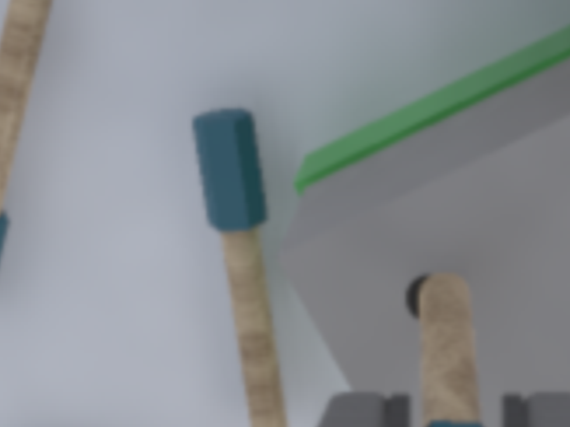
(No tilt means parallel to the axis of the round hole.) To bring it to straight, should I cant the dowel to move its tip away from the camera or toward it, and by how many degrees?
Tip away from the camera, 5°
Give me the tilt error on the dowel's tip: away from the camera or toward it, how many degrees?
Toward the camera, 5°
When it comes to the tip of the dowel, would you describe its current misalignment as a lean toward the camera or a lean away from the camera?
Toward
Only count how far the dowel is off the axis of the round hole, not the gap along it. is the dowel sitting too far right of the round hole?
yes
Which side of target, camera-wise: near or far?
Near.
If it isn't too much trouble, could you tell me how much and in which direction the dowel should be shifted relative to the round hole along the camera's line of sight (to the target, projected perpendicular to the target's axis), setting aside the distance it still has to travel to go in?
1 mm away from the camera
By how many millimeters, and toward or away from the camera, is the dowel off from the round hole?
1 mm toward the camera.
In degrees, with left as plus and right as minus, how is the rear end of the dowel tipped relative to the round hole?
-2°
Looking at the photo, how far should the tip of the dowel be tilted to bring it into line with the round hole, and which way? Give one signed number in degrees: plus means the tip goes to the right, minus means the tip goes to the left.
2°
